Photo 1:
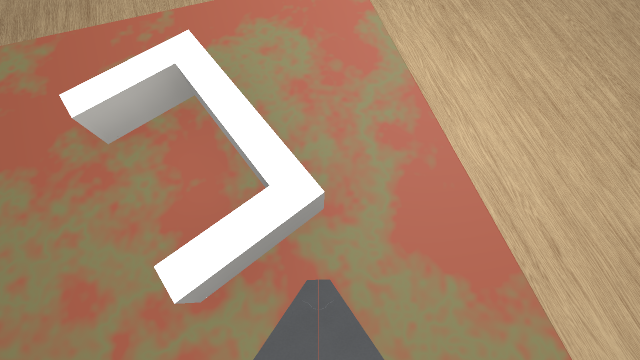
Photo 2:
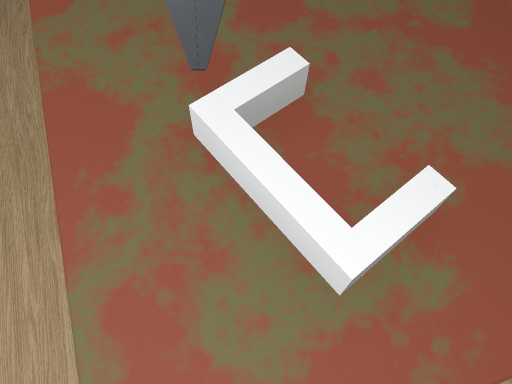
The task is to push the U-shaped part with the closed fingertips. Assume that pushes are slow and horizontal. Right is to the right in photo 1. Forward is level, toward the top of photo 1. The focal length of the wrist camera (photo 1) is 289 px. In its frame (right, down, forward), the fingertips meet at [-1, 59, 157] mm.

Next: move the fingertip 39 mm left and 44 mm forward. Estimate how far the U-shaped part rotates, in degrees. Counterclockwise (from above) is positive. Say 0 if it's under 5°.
0

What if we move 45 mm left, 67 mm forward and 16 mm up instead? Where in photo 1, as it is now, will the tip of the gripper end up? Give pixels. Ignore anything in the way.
[241, 165]
